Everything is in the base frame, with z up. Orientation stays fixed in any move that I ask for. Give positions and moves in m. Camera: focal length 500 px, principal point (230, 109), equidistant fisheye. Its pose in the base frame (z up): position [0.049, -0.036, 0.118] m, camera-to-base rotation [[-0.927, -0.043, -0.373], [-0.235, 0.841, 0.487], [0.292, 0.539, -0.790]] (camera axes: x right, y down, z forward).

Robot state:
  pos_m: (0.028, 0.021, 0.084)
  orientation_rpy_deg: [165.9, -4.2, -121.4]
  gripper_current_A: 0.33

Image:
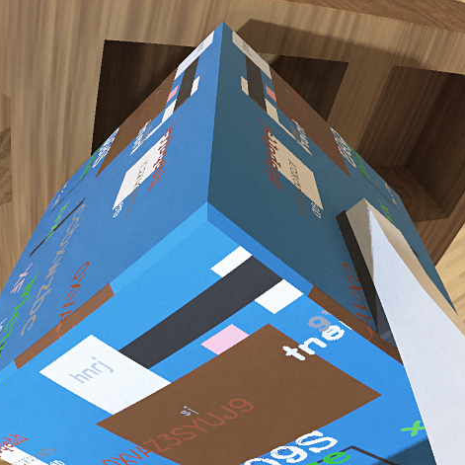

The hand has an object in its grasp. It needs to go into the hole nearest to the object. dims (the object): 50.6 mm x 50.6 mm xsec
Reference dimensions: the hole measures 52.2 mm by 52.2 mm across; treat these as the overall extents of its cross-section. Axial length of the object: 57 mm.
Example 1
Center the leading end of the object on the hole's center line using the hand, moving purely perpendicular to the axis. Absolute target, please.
(0.028, 0.021, 0.084)

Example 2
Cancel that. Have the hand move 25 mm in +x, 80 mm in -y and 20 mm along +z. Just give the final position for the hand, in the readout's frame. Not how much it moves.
(0.053, -0.059, 0.104)
